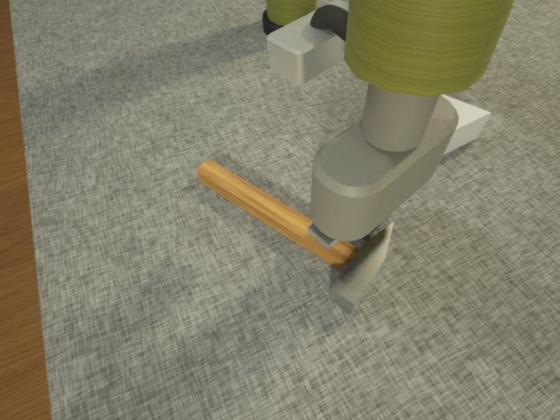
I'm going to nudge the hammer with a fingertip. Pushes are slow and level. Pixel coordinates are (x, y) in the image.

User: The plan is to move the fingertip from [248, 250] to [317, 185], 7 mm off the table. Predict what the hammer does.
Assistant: It slides, and turns clockwise by about 45° (seen from above).
